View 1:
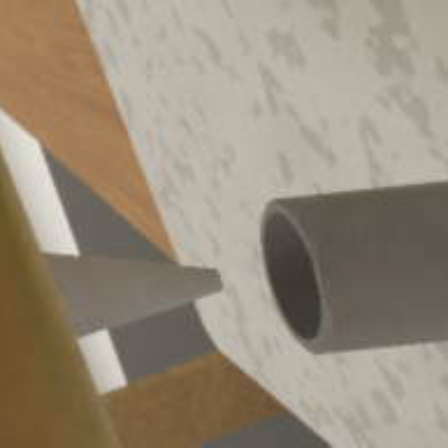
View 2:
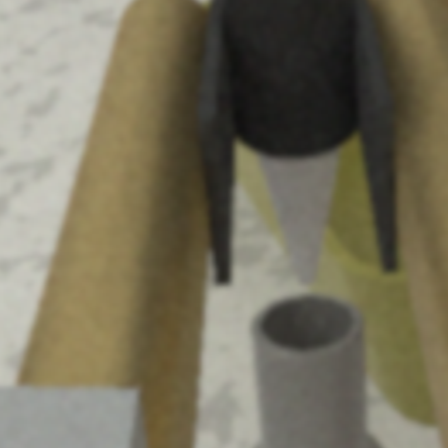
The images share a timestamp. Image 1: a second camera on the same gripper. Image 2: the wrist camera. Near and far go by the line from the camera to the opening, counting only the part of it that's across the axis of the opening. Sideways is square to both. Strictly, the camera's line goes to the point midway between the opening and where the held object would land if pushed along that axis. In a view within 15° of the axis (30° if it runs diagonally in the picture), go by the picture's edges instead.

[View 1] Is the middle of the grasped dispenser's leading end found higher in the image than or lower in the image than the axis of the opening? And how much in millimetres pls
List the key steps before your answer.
Tip at (218, 280), opening at (290, 275)
Gap along the axis ≈ 7.0 mm
Pushed straight in, it lands at (291, 272)
Its miss has a component of 2.5 px up in the image
Scale that way ≈ 11.54 px/mm
Offset = 2.5 / 11.54 = 0.2 mm
Final answer: higher, 0.2 mm
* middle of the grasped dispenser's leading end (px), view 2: (306, 280)
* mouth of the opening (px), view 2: (307, 323)
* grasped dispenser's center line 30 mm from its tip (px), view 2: (292, 70)
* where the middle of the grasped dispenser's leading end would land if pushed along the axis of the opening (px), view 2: (309, 322)
